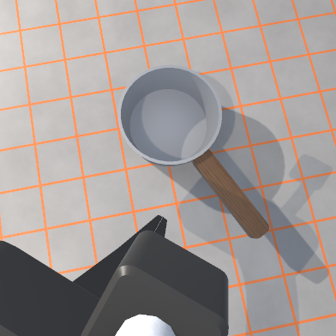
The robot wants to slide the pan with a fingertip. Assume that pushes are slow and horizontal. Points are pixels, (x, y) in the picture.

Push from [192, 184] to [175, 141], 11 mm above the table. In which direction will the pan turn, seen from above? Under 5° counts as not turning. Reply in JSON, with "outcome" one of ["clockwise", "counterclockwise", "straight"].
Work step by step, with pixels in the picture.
In the picture, it goes mostly up.
The center of mass is at [173, 127].
The push's line passes through the center of mass.
Pushing up, through the center of mass, slides it with almost no turn.
Answer: {"outcome": "straight"}
